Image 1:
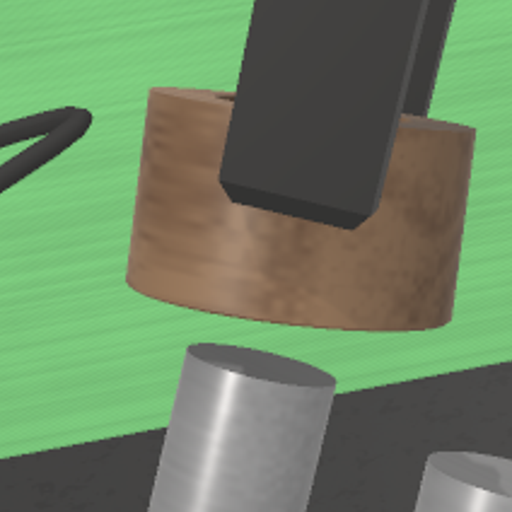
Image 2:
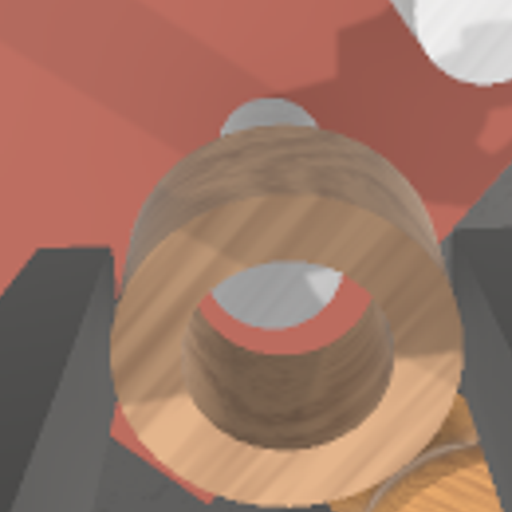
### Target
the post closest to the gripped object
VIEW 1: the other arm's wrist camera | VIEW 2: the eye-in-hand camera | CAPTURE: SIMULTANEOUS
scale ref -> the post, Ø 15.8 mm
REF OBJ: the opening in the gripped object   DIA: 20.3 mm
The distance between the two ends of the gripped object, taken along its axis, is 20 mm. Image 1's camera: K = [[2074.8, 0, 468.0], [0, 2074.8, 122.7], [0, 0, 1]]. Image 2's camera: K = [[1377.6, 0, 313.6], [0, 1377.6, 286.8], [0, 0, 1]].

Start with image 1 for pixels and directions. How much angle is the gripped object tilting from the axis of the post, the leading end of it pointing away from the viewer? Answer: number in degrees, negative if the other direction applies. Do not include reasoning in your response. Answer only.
-1

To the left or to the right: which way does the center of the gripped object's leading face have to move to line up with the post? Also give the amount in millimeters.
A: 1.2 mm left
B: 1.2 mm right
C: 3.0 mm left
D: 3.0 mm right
A

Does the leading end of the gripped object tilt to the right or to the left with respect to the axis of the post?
right

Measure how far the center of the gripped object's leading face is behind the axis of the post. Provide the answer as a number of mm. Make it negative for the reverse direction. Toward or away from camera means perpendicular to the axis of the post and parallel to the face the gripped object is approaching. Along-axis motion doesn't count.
-1.2

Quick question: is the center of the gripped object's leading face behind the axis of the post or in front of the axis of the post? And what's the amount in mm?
1.2 mm in front
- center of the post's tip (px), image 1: (262, 364)
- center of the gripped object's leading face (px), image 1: (289, 300)
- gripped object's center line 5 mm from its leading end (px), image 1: (295, 252)
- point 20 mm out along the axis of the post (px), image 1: (307, 176)
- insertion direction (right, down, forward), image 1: [-0.23, 0.97, 0.05]
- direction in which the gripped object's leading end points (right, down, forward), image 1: [-0.13, 0.99, 0.05]
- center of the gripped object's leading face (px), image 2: (283, 272)
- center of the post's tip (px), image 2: (273, 263)
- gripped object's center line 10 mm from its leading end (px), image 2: (285, 313)
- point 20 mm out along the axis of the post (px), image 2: (274, 325)
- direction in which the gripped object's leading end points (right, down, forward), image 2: [-0.04, -0.43, 0.90]
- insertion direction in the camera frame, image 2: [-0.04, -0.33, 0.94]
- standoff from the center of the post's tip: 7.3 mm
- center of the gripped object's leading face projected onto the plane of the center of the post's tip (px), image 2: (282, 251)
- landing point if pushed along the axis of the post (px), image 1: (273, 369)

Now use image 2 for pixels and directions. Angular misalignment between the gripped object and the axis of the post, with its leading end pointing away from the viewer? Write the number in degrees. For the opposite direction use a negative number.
-6

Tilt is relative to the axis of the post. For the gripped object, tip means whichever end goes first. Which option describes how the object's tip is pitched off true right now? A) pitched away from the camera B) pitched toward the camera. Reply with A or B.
B
